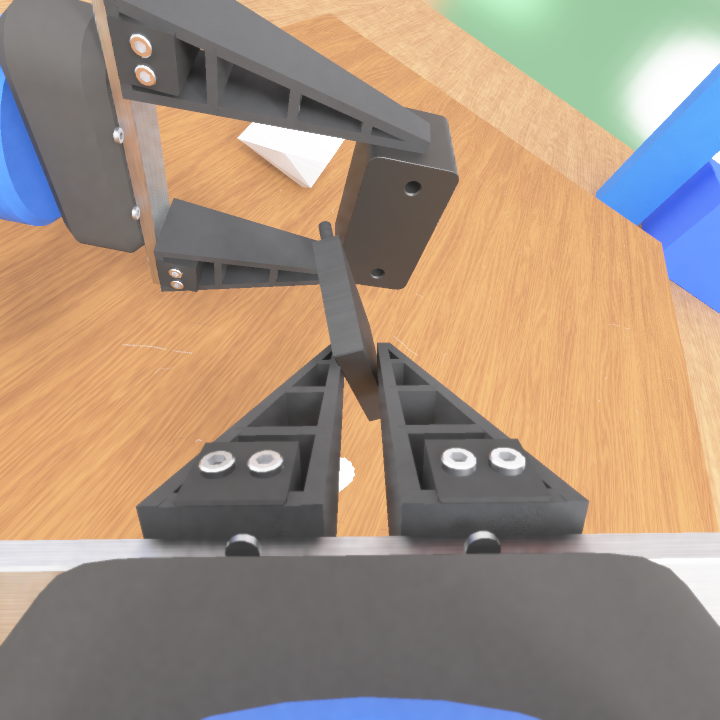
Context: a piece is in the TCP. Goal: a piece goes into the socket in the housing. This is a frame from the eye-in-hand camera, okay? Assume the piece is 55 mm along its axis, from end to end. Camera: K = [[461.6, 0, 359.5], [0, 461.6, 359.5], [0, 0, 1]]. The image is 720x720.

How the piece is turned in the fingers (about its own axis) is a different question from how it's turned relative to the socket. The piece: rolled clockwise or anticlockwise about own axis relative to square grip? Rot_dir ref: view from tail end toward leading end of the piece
Anticlockwise

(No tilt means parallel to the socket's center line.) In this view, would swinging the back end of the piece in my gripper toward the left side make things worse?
No

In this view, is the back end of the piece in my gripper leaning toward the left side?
No

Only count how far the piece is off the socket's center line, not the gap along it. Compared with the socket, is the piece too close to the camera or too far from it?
Too far

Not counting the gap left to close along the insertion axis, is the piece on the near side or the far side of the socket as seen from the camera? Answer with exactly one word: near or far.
far

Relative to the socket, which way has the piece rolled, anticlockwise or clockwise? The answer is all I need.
Anticlockwise

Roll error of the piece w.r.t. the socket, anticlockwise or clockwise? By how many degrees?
Anticlockwise, 25°

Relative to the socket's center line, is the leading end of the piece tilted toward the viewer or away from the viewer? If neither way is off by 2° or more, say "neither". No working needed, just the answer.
Toward

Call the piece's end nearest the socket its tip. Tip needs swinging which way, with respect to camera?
Away from the camera.

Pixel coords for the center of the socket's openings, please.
(393, 235)

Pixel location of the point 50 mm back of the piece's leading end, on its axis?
(364, 378)

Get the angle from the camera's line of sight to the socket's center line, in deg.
45°

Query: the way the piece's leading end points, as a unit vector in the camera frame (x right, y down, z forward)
[-0.19, -0.87, 0.47]

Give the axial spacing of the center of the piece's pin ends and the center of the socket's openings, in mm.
13.5 mm

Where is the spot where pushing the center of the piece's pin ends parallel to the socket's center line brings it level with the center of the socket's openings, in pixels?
(340, 240)

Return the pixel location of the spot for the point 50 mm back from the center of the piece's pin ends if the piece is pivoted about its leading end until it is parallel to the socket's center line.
(339, 378)

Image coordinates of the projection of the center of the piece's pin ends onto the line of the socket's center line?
(395, 260)
